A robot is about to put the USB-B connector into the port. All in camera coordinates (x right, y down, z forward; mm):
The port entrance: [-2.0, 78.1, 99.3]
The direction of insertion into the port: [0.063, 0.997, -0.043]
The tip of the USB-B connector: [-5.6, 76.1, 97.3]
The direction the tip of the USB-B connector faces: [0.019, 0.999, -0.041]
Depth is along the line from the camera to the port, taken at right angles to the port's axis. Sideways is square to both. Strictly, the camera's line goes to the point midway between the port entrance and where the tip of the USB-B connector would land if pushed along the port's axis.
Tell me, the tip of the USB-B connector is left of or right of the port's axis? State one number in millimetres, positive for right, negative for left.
-3.7
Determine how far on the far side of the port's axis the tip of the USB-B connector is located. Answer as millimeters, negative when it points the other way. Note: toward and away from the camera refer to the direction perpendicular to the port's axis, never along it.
-1.8
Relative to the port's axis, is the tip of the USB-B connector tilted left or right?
left
